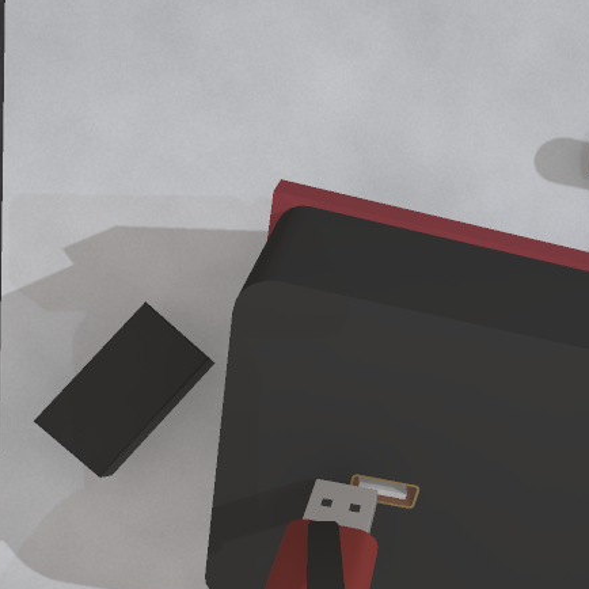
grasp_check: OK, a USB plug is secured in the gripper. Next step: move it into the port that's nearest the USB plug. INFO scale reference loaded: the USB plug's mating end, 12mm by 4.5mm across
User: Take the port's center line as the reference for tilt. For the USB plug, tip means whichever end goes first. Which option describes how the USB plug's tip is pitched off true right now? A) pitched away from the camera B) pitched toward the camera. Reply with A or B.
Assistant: B
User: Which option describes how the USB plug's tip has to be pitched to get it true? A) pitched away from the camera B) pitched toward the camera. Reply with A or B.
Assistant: A
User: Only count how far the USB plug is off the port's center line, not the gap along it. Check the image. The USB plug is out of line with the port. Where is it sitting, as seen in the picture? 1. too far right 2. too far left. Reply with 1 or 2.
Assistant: 2
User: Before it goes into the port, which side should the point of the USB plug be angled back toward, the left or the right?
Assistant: It should be angled back toward the left.
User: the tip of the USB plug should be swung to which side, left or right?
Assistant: left
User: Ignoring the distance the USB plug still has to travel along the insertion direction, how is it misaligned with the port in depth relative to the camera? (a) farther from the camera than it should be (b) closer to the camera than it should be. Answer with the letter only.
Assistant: b
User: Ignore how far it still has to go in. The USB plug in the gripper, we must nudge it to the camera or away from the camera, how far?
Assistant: Away from the camera, 1 mm.
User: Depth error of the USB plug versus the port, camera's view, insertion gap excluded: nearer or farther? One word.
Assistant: nearer
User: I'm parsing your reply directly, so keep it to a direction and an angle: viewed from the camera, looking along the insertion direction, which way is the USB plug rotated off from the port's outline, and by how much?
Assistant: counterclockwise 7.8°
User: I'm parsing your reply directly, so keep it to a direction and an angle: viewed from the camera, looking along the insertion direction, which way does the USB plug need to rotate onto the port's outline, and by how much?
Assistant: clockwise 7.8°
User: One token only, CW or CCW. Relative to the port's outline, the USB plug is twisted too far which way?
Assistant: CCW
